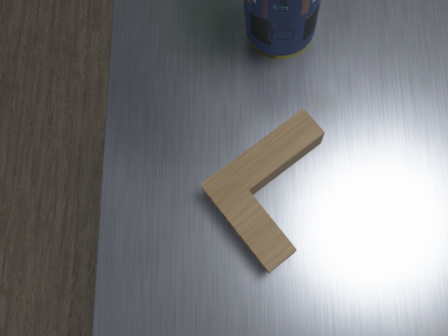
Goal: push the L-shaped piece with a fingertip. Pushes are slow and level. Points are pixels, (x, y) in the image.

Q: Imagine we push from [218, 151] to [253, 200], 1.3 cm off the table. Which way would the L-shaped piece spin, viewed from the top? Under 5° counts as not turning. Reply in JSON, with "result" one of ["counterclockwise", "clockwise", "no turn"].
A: {"result": "counterclockwise"}
